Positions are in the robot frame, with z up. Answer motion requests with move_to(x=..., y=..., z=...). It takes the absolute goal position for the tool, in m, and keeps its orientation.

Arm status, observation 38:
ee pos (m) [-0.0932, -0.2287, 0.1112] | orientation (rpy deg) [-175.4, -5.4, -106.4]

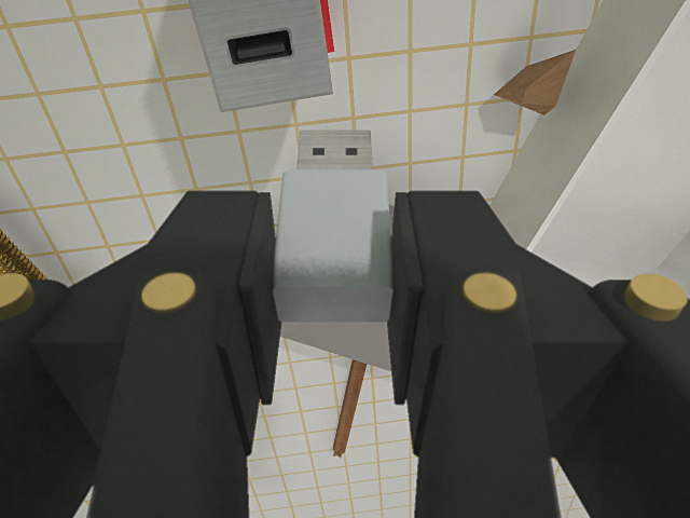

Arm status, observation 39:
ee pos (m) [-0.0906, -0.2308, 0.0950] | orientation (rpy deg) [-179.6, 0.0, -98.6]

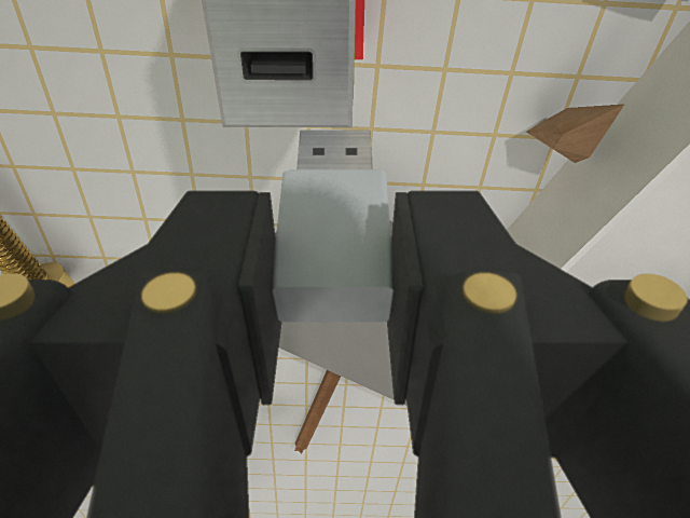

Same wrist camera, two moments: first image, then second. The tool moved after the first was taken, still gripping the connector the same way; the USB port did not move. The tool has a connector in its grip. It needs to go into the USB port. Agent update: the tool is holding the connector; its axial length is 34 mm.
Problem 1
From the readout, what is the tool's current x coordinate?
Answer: -0.0906 m
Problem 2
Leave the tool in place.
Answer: move_to(x=-0.0906, y=-0.2308, z=0.0950)
